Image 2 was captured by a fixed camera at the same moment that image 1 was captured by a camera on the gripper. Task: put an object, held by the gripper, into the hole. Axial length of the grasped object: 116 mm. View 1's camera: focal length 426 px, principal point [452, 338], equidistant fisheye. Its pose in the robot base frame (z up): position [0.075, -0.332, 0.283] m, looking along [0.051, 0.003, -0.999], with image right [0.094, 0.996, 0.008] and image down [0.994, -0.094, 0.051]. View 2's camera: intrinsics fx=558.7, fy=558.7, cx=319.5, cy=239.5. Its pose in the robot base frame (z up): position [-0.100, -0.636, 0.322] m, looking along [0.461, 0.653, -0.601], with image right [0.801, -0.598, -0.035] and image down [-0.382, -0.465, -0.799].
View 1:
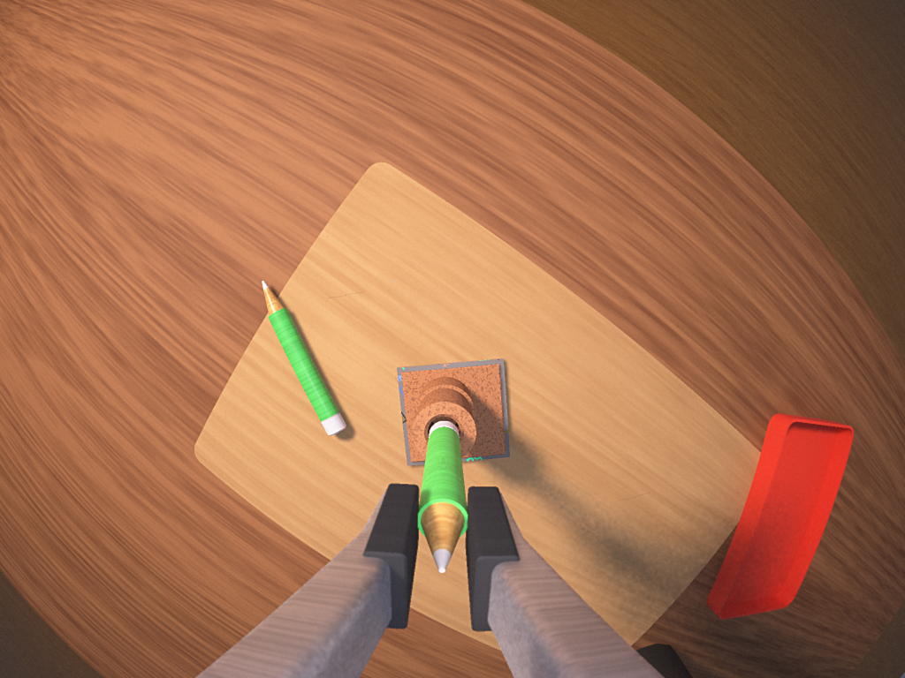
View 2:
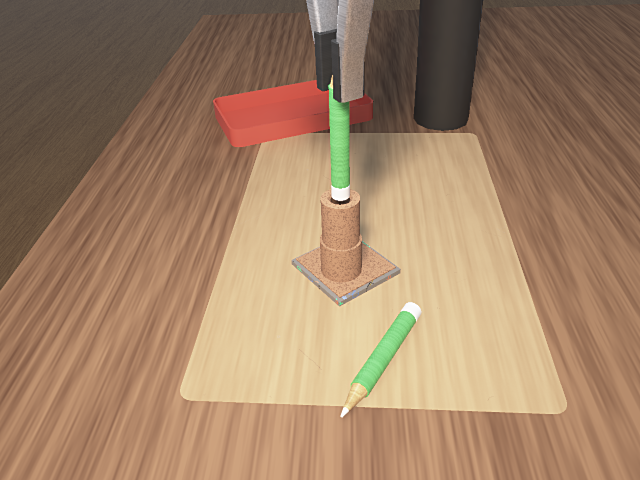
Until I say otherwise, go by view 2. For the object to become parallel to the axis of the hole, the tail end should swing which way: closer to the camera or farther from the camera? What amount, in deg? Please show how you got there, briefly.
Leading end at [340, 196]
50 mm back along its center line: [339, 139]
If it were straight, that would be at [339, 139]
The difference has a component of 0.2 px farther from the camera
At about 0.62 px/mm, that's 0.2 / 0.62 = 0.3 mm
Its tail end leans asin(0.3 / 50) = 0° that way
Answer: 0 degrees
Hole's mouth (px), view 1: [444, 433]
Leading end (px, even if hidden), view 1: [444, 434]
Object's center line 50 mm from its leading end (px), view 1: [443, 471]
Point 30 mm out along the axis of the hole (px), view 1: [443, 452]
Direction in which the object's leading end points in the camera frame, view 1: [-0.01, -0.05, 1.00]
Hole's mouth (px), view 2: [340, 198]
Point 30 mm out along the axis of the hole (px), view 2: [339, 164]
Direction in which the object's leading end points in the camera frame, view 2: [0.04, 0.80, 0.60]
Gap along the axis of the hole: 1.1 mm
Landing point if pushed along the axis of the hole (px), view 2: [340, 197]
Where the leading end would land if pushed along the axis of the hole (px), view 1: [444, 434]
